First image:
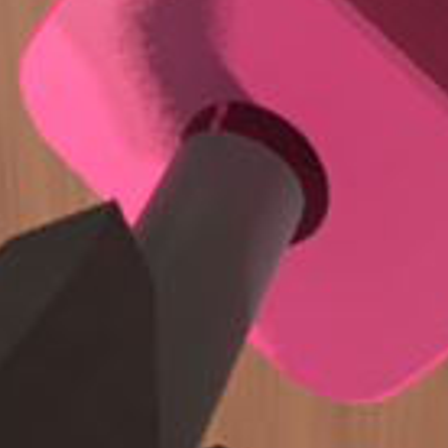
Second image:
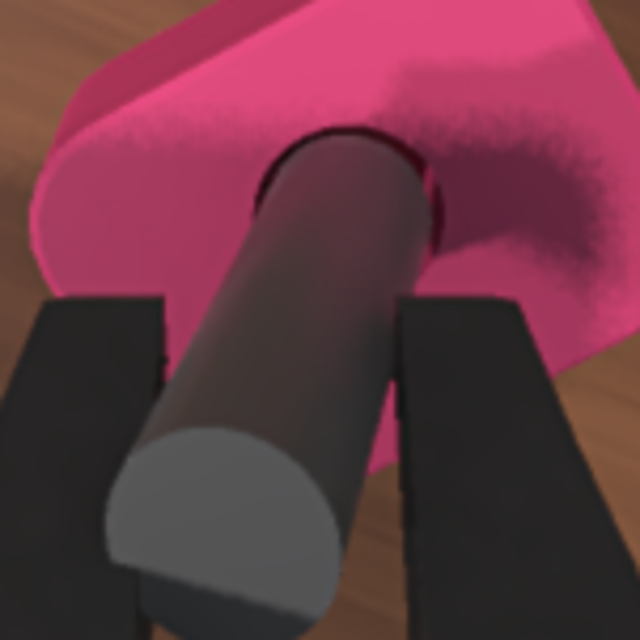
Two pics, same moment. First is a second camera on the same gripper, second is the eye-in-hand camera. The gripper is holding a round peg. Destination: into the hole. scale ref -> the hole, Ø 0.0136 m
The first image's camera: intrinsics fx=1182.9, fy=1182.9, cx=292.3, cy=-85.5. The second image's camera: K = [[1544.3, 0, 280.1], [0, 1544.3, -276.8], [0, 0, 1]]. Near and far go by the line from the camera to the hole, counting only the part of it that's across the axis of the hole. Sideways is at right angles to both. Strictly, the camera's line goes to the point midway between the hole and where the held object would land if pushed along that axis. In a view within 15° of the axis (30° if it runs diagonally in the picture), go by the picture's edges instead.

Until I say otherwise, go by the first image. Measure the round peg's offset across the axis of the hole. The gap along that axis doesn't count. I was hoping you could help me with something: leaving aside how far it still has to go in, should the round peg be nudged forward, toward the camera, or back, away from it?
forward
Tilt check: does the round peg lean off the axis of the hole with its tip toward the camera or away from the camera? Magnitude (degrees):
Toward, 6.3 degrees
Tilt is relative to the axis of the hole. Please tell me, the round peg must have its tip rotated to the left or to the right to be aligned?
To the right.
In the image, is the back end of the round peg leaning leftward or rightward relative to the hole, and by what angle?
Rightward, 10.3°
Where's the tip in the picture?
(236, 185)
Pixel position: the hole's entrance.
(252, 175)
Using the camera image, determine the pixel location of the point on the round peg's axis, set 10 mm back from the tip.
(188, 280)
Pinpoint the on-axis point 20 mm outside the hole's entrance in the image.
(121, 332)
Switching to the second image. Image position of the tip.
(350, 213)
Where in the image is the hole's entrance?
(348, 217)
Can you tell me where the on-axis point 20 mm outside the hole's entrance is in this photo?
(364, 366)
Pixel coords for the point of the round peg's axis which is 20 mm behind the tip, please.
(291, 362)
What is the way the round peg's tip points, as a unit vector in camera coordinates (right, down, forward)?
[0.21, -0.12, 0.97]
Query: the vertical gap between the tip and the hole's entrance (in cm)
0.13 cm
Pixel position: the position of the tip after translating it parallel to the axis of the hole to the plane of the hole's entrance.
(349, 205)
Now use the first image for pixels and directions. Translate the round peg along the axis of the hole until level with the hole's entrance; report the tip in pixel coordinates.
(243, 176)
